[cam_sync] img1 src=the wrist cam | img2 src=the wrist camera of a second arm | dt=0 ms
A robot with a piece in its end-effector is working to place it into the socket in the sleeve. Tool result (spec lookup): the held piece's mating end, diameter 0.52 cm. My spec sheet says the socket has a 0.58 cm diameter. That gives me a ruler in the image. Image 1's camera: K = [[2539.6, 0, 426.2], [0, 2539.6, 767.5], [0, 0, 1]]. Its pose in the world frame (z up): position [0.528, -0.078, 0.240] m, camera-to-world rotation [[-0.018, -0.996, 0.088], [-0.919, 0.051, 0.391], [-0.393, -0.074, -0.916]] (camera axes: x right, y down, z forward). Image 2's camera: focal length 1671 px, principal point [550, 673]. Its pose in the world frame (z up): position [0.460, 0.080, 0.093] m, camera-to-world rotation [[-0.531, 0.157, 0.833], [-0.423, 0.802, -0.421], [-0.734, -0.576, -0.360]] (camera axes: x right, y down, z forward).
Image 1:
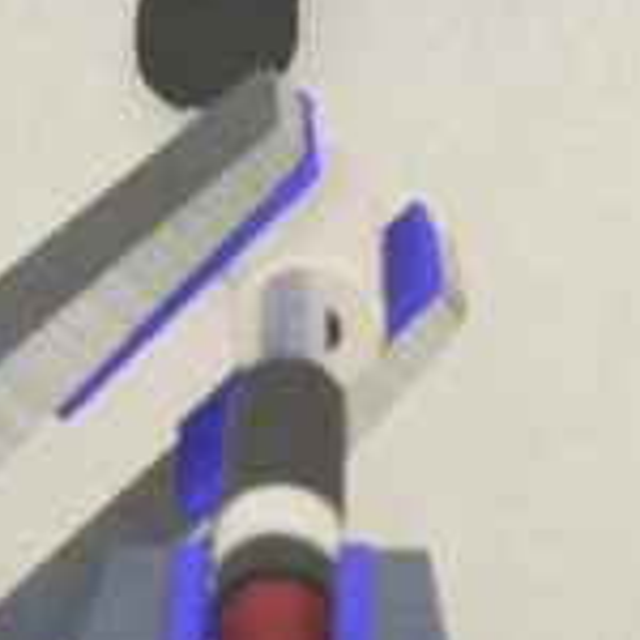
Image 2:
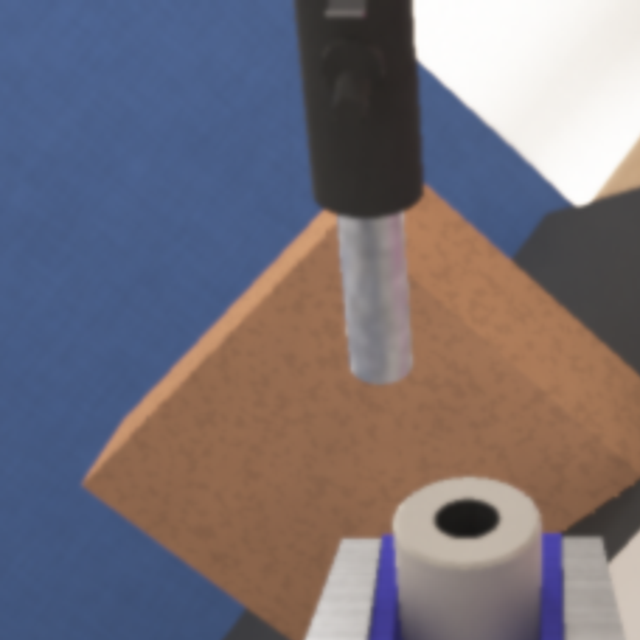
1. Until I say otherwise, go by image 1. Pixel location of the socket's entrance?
[306, 331]
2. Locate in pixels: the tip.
[293, 297]
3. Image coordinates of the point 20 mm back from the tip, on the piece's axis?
[286, 436]
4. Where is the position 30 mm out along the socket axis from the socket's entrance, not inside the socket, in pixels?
[302, 527]
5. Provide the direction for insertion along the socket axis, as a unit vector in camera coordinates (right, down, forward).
[-0.03, -0.61, 0.79]
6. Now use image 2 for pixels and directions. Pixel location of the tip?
[381, 367]
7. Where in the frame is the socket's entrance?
[467, 518]
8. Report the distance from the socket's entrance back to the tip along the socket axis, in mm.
12 mm
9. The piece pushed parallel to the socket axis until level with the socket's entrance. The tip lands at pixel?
[390, 478]
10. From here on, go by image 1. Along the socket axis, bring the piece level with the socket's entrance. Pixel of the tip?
[295, 230]
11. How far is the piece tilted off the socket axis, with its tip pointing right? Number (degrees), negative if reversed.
1
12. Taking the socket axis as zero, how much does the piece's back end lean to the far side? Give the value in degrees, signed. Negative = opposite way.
1
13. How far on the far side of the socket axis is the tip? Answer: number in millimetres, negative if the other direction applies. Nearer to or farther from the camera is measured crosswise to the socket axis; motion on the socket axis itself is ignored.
-9
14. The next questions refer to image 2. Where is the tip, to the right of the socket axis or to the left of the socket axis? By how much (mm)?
left, 6 mm
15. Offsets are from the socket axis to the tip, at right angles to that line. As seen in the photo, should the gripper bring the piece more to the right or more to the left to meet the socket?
It should bring it more to the right.
